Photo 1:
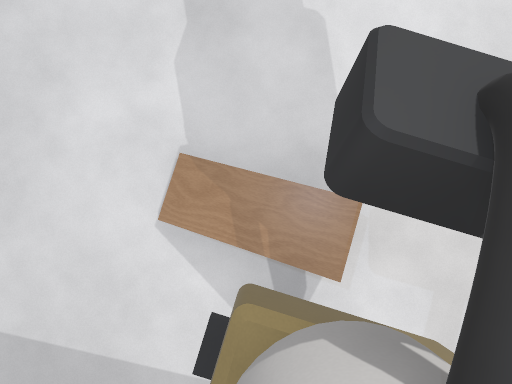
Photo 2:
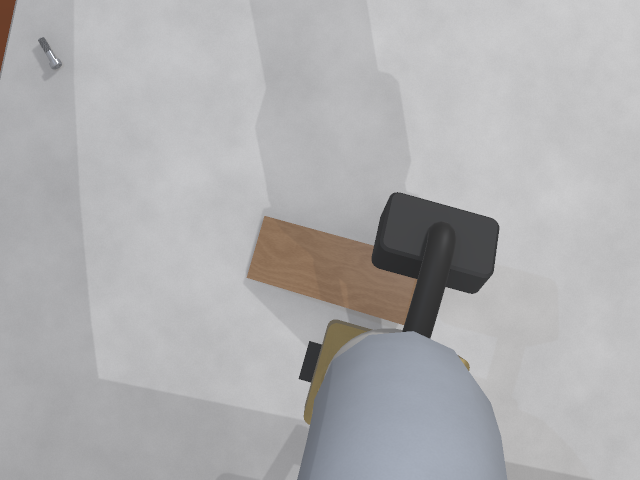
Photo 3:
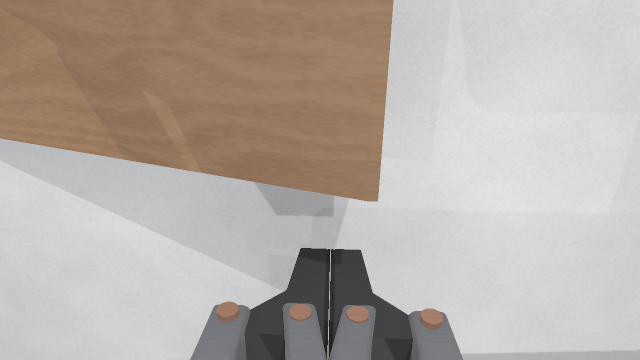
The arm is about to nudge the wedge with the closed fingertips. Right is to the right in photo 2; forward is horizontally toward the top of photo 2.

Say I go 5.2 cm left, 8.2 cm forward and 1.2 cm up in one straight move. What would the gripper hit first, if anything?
The wedge
